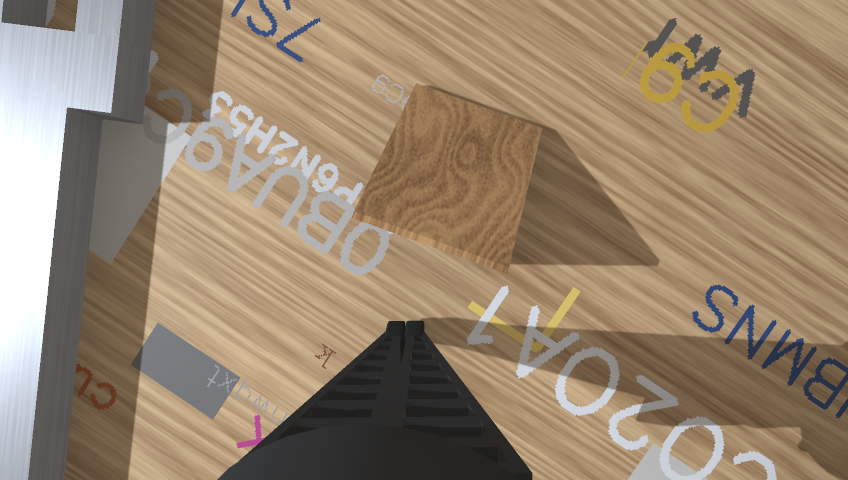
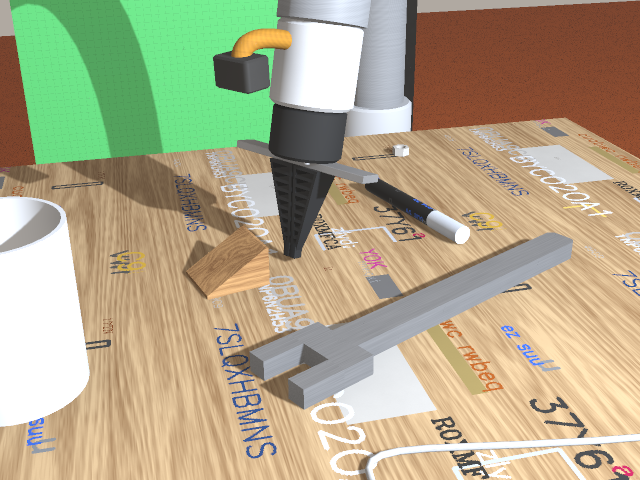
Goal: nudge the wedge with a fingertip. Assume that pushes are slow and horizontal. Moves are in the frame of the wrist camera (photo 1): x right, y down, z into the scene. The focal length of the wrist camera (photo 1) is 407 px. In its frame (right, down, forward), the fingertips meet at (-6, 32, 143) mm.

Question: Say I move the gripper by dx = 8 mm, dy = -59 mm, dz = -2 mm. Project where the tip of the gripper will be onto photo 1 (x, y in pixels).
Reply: (428, 162)

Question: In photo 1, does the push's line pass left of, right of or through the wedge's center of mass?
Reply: Left of it

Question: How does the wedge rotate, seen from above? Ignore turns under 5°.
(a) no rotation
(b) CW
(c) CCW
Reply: b

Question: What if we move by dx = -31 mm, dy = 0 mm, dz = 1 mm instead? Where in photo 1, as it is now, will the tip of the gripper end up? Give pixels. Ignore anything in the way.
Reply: (317, 330)

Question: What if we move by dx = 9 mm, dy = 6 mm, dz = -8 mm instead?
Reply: (431, 355)

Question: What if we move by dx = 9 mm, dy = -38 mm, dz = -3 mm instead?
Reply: (431, 223)
